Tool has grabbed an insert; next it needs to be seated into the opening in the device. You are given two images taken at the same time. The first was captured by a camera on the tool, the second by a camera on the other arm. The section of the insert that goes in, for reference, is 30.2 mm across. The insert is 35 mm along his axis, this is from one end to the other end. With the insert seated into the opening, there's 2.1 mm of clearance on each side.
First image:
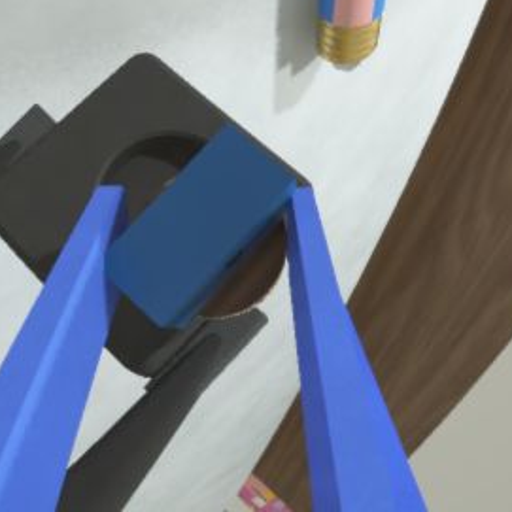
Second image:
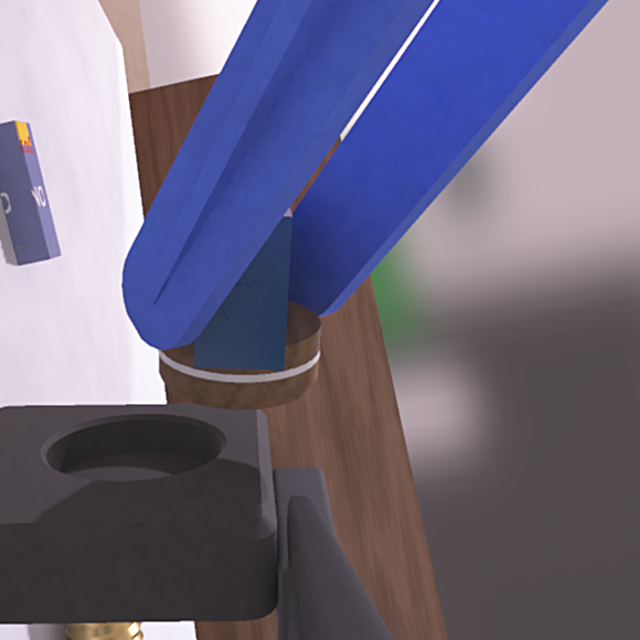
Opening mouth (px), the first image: [166, 198]
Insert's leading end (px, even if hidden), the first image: [216, 248]
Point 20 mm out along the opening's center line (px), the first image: [156, 168]
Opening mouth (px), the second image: [135, 443]
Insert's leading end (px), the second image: [237, 376]
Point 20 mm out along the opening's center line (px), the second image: [131, 345]
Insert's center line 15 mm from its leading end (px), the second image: [240, 301]
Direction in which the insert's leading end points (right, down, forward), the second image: [-0.04, 0.94, 0.33]
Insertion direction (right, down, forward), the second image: [0.01, 0.98, 0.20]
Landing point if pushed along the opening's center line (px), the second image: [238, 448]
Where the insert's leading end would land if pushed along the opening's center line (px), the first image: [218, 264]
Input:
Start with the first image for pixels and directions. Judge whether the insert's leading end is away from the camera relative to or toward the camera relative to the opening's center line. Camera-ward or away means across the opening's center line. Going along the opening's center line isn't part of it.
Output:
Toward
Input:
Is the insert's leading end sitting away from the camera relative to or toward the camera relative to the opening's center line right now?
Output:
Toward
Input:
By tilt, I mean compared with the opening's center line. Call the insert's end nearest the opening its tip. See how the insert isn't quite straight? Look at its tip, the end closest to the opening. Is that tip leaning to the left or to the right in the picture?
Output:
Right
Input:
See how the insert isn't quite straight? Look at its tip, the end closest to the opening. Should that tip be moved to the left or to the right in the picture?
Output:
Left
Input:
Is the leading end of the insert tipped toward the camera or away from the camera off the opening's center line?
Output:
Away
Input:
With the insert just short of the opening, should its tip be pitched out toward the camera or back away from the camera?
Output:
Out toward the camera
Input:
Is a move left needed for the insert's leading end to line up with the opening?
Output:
Yes
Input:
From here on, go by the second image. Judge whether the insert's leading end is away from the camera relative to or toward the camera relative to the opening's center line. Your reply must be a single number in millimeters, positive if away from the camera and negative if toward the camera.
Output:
-5.1
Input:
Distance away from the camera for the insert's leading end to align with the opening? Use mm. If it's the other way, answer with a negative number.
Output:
5.1
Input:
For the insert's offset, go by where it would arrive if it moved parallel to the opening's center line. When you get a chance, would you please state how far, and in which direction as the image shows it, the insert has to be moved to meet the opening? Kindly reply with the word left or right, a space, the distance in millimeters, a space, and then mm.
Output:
left 20.3 mm
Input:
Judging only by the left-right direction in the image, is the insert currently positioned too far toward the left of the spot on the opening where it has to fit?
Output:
No
